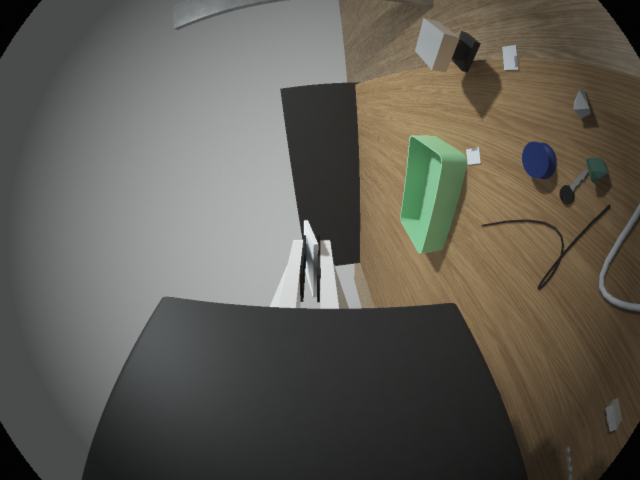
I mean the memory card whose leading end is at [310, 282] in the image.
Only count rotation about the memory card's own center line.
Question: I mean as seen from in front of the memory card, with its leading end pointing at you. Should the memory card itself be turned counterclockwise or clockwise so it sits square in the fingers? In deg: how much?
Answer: counterclockwise, 13°

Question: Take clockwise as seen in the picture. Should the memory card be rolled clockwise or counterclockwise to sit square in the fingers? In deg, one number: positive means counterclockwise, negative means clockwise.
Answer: -13
